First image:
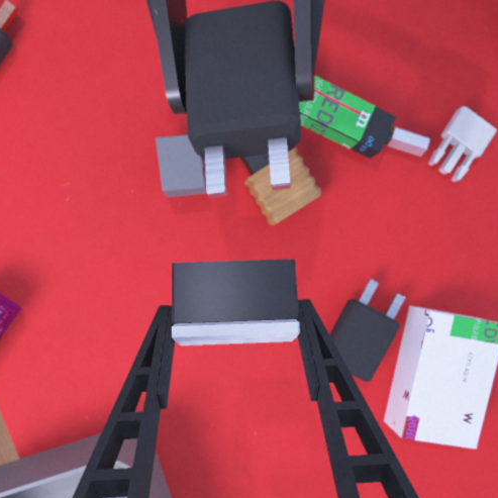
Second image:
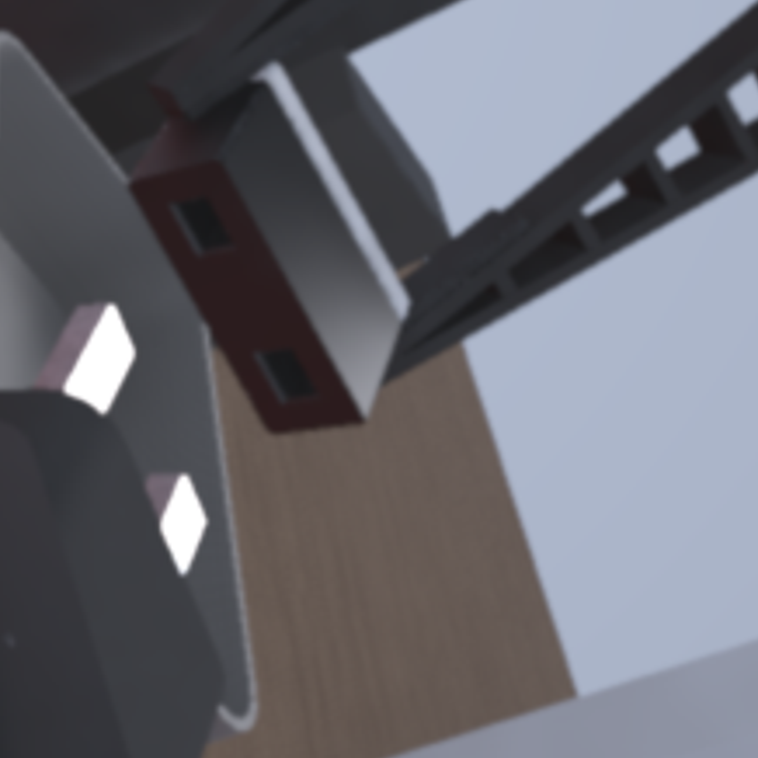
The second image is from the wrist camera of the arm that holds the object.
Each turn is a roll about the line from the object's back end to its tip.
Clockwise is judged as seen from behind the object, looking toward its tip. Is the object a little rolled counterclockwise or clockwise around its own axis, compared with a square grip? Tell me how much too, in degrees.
Counterclockwise, 6°
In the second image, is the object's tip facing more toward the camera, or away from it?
Away
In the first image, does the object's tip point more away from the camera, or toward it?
Toward
